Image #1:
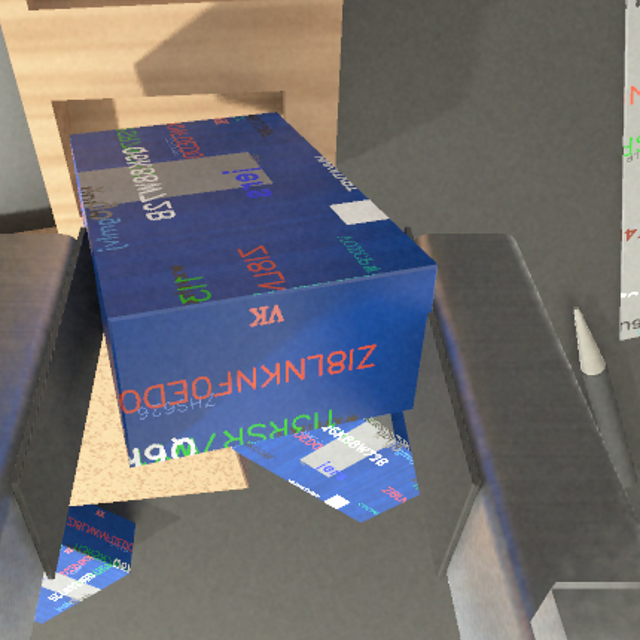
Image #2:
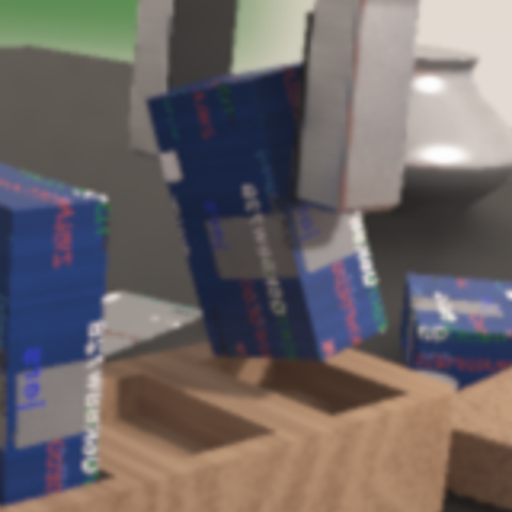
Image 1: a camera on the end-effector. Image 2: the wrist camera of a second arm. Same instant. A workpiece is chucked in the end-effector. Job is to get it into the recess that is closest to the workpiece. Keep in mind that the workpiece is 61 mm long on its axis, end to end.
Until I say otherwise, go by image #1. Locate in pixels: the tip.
(180, 177)

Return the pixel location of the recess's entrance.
(175, 158)

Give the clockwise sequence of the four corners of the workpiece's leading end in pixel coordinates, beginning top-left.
(69, 134), (275, 111), (276, 215), (86, 242)

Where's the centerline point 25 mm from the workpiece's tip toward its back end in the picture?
(210, 235)

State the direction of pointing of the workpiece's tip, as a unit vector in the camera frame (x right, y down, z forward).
[-0.26, -0.50, 0.83]

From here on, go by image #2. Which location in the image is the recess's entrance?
(302, 377)

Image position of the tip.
(298, 343)

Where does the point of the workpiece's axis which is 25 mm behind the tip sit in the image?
(270, 236)

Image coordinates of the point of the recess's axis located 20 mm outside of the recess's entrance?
(310, 292)

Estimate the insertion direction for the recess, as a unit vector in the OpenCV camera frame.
[-0.10, 0.98, 0.19]

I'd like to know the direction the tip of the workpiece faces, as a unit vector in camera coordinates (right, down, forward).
[0.23, 0.96, 0.16]

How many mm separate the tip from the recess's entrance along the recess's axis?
7.8 mm

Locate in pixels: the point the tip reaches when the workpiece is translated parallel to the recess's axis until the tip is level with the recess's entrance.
(295, 376)

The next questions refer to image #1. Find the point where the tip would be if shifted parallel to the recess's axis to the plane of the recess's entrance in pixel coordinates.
(182, 155)

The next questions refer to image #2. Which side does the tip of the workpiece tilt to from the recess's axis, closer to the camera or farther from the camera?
Closer

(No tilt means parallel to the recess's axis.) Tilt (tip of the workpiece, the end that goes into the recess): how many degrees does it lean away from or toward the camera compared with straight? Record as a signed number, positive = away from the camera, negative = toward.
-3°

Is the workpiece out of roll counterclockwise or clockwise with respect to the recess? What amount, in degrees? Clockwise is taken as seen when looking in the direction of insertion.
3° clockwise

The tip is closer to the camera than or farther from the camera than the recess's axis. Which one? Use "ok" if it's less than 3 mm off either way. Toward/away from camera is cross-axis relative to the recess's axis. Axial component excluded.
ok

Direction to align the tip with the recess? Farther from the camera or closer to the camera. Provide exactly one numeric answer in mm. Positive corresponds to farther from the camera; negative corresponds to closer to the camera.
-0.5

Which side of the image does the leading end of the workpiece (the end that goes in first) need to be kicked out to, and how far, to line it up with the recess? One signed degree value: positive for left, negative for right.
19°

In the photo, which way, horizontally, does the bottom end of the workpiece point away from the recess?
Right
